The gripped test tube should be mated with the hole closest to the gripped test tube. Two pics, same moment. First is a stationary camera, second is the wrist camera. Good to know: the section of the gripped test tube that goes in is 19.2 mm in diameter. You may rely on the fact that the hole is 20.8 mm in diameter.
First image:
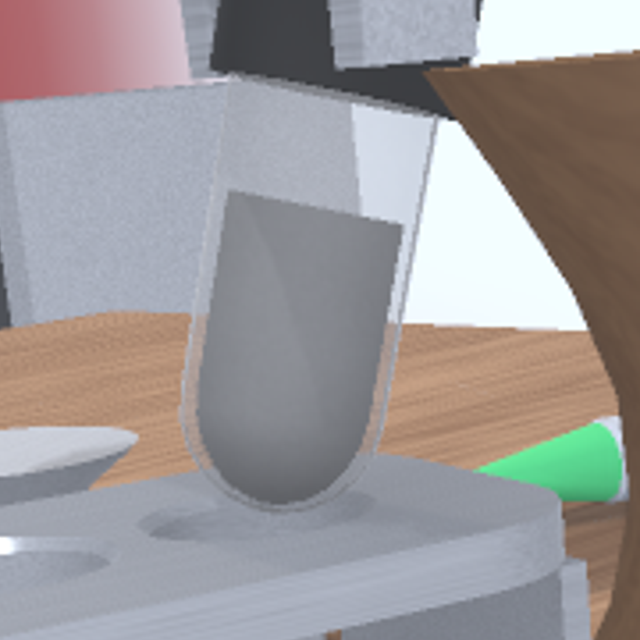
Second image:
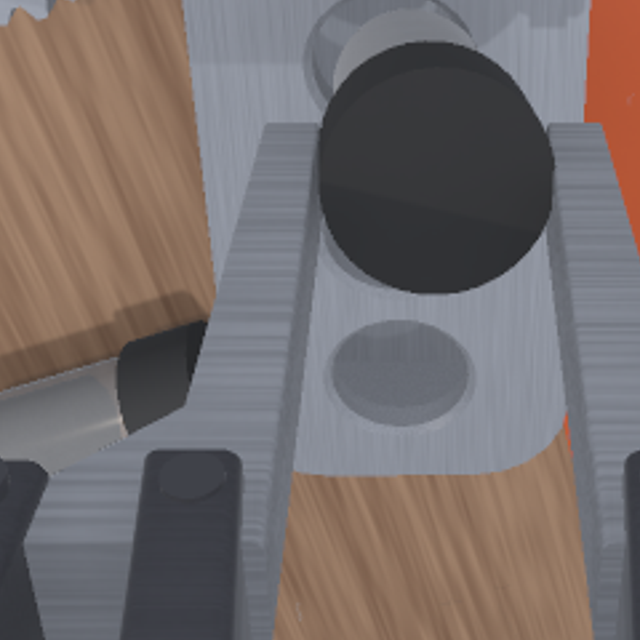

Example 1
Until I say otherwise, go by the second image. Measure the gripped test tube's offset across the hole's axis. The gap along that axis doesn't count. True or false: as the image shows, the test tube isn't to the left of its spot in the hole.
True
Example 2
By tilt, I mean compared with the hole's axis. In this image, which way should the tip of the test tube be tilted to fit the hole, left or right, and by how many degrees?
Right, 4 degrees
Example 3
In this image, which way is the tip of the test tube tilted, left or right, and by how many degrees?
Left, 4 degrees
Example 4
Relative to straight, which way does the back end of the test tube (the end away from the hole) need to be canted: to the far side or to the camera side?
Far side
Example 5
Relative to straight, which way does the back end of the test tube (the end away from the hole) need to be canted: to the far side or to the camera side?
Far side
